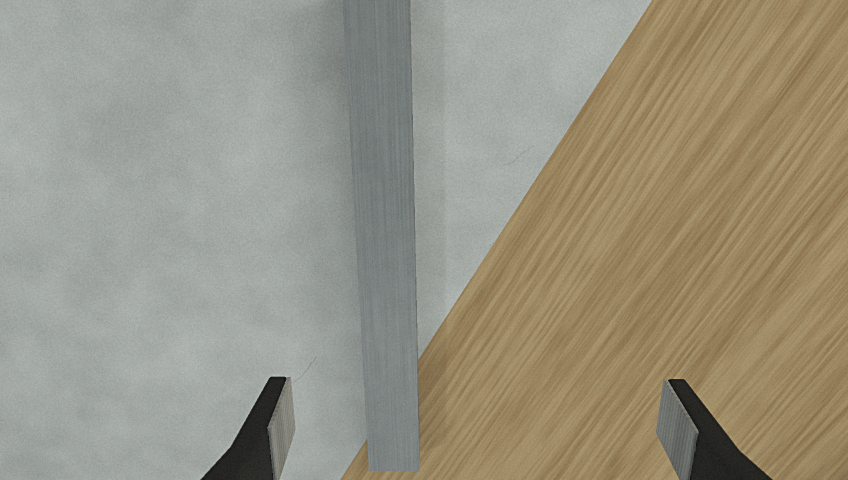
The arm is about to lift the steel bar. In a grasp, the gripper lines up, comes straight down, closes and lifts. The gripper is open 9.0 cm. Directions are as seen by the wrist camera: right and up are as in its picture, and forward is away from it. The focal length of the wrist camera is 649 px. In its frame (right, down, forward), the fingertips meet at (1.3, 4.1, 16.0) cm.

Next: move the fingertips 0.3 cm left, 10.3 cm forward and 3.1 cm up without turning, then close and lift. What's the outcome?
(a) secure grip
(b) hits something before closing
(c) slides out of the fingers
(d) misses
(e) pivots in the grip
a

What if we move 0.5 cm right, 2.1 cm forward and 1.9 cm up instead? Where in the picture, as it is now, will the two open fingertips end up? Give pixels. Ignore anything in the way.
(328, 314) and (651, 316)

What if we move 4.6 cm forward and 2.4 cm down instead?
(322, 442) and (606, 444)

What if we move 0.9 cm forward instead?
(300, 394) and (646, 397)

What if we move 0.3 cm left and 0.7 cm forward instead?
(286, 396) and (637, 399)

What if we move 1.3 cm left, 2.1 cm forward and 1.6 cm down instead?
(263, 442) and (586, 445)

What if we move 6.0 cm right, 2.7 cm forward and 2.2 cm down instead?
(521, 455) and (836, 457)

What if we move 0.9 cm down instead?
(293, 439) and (659, 441)

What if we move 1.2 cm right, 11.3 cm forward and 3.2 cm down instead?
(376, 411) and (590, 412)
